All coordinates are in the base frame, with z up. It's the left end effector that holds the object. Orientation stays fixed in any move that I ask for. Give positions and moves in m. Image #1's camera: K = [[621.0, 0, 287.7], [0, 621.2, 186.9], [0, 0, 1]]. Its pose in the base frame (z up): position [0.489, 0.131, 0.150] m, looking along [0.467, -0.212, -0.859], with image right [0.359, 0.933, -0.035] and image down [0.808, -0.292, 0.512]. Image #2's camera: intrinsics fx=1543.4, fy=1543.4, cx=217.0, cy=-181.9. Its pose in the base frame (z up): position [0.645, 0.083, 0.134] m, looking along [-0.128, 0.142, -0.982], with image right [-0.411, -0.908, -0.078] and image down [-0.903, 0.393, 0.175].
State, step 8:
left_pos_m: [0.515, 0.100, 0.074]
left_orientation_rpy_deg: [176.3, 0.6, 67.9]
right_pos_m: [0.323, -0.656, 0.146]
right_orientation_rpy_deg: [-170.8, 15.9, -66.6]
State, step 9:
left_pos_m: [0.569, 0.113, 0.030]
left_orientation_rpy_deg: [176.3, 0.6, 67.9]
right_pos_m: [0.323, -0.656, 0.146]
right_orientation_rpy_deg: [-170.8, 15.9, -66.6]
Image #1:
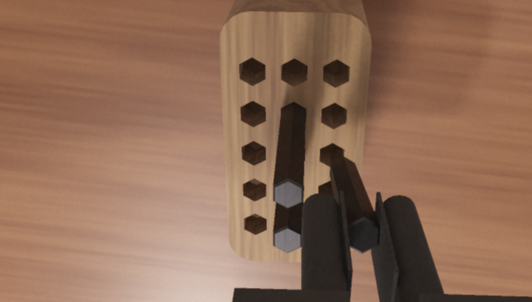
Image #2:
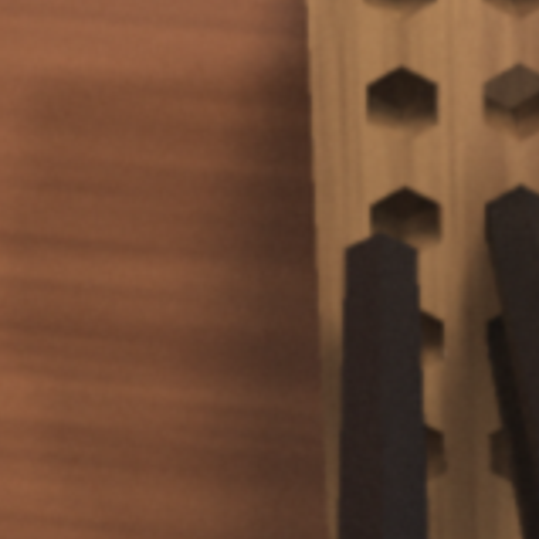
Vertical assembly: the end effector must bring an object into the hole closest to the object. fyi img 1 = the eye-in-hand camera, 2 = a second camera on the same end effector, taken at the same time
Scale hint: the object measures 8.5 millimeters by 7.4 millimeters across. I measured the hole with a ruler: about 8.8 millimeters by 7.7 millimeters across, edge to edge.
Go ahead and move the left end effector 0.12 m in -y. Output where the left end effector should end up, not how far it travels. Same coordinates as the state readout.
[0.569, -0.007, 0.030]

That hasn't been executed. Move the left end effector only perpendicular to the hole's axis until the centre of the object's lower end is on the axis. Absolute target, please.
[0.568, 0.110, 0.030]
